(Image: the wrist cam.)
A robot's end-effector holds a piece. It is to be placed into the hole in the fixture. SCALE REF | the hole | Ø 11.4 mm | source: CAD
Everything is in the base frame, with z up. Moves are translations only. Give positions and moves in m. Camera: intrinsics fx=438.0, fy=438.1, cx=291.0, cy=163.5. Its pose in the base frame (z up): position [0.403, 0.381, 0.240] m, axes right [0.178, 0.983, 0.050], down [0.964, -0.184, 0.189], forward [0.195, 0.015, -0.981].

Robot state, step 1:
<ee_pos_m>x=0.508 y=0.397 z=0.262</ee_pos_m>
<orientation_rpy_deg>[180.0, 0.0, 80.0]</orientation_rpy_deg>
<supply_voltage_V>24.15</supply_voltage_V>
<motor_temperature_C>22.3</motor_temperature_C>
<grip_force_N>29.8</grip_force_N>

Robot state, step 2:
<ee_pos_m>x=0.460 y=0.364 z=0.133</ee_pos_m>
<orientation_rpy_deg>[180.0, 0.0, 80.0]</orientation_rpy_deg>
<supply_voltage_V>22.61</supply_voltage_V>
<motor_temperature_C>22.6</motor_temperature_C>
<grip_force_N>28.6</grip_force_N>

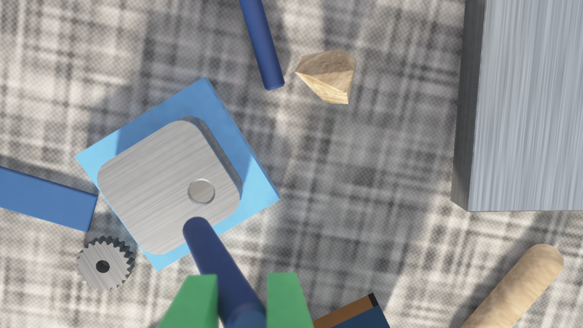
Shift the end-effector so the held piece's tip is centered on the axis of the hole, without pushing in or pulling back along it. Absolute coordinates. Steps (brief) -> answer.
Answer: Now at x=0.460 y=0.364 z=0.133
Move by x=-0.007 y=-0.001 z=0.000
x: 0.460 - 0.007 = 0.453
y: 0.364 - 0.001 = 0.363
z: 0.133 + 0.000 = 0.133
=> x=0.453 y=0.363 z=0.133
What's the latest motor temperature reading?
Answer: 22.6 C
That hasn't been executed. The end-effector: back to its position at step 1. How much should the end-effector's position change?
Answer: x=0.048 y=0.033 z=0.129
